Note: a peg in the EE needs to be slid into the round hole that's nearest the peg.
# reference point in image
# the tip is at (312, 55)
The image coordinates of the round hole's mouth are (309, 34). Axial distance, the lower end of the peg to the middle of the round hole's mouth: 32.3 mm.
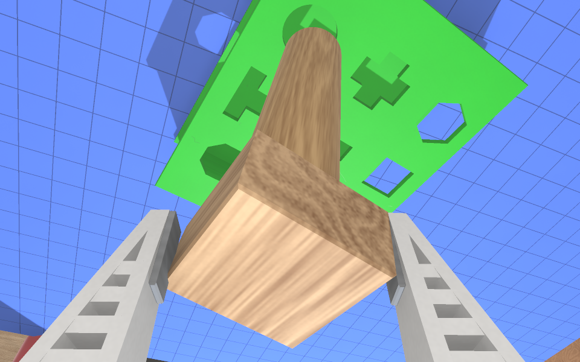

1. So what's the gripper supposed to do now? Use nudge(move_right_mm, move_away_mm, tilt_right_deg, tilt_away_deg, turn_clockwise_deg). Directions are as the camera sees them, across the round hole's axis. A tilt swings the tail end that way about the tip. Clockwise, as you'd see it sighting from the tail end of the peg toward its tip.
nudge(0.4, 1.0, 7, 1, 0)

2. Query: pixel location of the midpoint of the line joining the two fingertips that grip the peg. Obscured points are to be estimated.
(279, 222)

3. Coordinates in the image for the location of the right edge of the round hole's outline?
(337, 28)

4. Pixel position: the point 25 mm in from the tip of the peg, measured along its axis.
(308, 80)

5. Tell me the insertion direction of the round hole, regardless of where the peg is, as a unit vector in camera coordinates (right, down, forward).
[-0.01, -0.60, 0.80]

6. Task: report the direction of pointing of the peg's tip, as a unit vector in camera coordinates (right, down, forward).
[0.11, -0.59, 0.80]

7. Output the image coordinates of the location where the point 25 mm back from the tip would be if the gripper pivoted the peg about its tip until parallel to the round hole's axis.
(316, 80)

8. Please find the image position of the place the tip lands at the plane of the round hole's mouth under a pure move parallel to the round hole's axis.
(308, 32)

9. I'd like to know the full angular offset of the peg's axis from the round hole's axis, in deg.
7.0 deg
